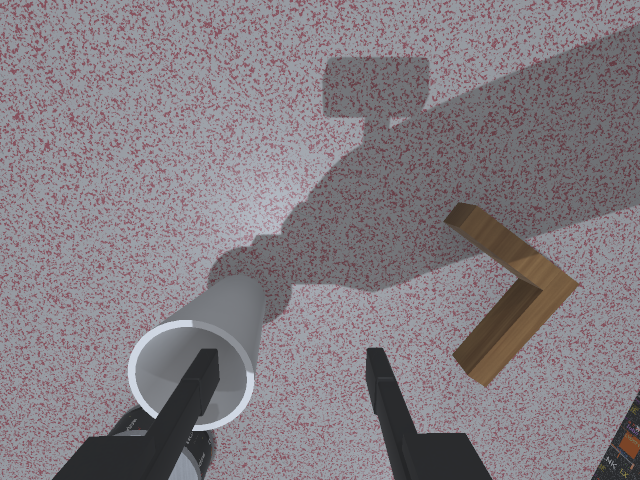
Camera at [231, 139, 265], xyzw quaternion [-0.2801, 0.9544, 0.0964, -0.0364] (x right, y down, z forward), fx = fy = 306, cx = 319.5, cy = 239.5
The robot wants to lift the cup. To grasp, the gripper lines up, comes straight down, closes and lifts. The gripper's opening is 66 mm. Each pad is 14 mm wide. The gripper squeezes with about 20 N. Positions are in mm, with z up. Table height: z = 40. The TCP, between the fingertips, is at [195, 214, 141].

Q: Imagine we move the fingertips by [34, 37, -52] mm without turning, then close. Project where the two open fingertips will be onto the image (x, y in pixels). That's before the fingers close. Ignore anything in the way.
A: [167, 333] and [274, 332]

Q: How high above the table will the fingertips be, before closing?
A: 49 mm

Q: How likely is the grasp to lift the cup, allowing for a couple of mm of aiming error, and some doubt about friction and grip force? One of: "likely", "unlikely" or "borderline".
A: likely
